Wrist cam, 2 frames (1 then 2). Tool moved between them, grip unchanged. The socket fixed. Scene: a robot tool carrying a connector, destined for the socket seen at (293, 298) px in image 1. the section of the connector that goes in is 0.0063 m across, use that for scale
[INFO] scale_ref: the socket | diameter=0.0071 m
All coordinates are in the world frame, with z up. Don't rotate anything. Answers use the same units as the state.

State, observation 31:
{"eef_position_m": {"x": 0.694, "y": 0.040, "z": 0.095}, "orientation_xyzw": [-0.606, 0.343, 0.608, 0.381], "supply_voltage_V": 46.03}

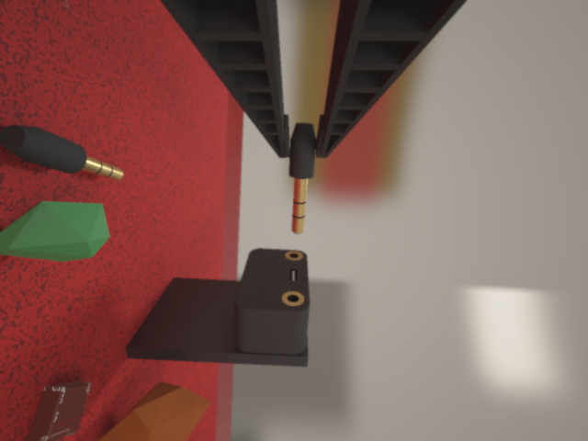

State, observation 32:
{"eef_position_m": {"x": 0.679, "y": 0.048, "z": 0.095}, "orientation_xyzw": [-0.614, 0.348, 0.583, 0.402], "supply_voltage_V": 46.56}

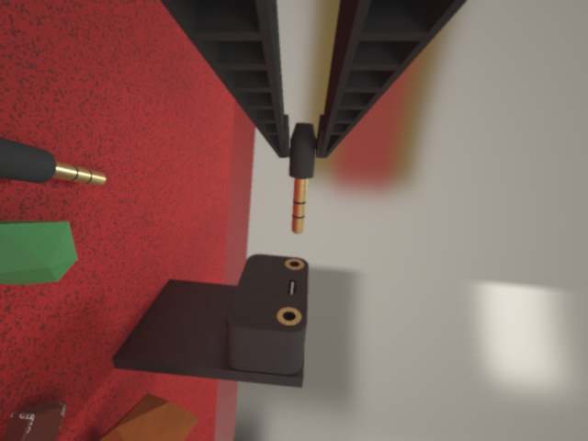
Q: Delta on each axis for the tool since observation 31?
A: {"x": -0.015, "y": 0.008, "z": 0.000}

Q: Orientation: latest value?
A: [-0.614, 0.348, 0.583, 0.402]
